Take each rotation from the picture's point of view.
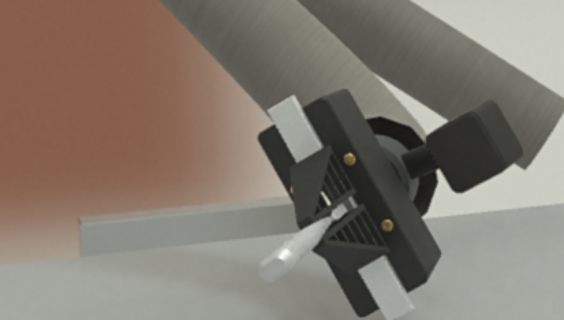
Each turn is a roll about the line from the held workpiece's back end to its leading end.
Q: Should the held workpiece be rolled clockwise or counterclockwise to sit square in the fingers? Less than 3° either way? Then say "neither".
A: clockwise
